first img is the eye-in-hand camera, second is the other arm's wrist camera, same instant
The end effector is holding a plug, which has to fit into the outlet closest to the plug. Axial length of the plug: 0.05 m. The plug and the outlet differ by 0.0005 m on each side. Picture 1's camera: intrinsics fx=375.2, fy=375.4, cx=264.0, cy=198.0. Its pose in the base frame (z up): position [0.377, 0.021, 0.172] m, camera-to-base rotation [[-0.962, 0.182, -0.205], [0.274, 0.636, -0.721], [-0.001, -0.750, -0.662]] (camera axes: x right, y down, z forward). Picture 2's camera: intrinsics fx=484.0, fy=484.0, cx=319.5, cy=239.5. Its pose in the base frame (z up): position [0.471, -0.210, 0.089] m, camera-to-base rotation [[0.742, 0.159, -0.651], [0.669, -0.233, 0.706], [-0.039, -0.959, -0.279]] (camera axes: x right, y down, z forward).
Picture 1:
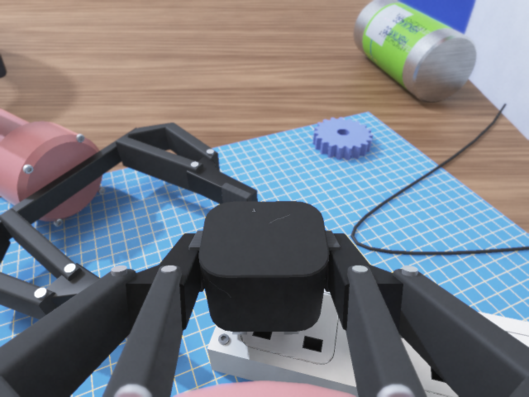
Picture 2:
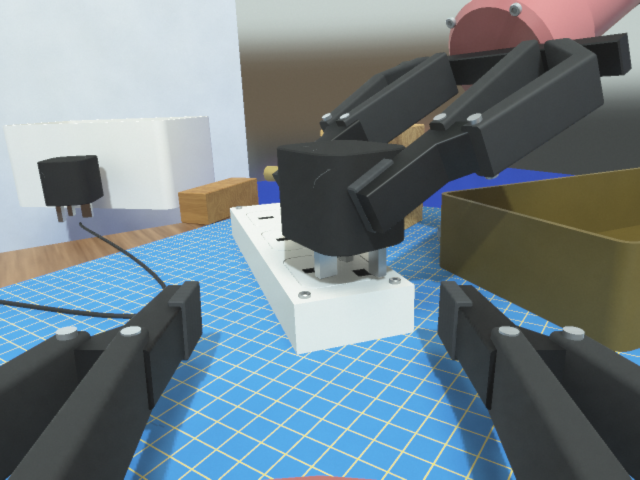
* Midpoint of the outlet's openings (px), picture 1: [291, 318]
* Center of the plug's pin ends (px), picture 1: [265, 311]
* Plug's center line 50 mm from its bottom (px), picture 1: [263, 235]
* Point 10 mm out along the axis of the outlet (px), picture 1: [292, 306]
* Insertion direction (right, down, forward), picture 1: [0.00, 0.75, 0.66]
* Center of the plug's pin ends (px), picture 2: [341, 272]
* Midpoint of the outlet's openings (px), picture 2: [331, 267]
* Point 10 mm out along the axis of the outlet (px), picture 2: [330, 245]
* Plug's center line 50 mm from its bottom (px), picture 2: [338, 147]
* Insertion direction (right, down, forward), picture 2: [0.04, 0.96, 0.28]
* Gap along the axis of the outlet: 2 mm
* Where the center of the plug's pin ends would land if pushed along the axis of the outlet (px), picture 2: [341, 276]
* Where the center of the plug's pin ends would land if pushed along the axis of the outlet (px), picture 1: [265, 313]
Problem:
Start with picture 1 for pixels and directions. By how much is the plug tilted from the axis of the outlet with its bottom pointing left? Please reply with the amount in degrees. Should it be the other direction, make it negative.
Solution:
-1
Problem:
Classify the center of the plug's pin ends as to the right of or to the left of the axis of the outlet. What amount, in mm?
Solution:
Left, 12 mm
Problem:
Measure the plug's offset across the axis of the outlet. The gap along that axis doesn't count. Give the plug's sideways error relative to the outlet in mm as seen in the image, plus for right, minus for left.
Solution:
-12 mm
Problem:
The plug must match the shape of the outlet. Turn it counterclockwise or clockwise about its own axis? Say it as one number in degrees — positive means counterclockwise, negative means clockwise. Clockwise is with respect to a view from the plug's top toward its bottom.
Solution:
-15
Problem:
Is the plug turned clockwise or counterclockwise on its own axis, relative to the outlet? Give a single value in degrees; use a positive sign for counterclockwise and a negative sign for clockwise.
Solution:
15
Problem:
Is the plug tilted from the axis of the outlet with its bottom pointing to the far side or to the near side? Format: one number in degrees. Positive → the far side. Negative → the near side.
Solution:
0
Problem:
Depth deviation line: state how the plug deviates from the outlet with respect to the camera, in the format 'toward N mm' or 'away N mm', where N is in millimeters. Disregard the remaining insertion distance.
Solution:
away 2 mm
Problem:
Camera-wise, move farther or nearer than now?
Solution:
Nearer
